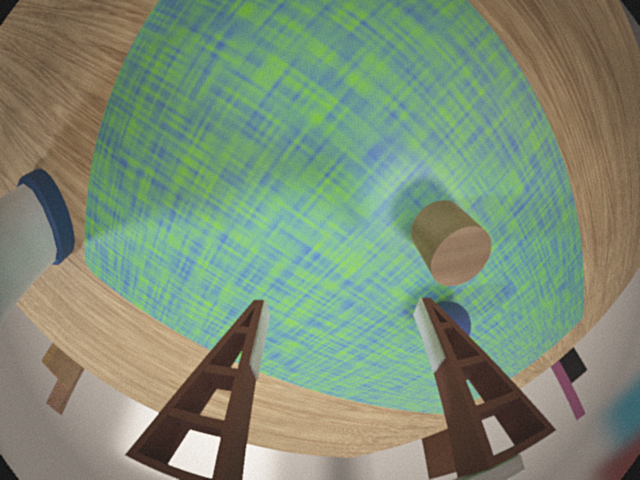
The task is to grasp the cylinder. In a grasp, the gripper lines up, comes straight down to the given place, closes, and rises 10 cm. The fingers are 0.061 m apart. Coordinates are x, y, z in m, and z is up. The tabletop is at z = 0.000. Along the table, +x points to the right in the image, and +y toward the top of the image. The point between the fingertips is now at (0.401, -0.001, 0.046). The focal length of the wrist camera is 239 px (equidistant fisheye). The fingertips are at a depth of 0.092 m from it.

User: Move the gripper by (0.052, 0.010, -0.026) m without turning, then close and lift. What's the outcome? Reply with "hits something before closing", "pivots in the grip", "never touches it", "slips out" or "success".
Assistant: success
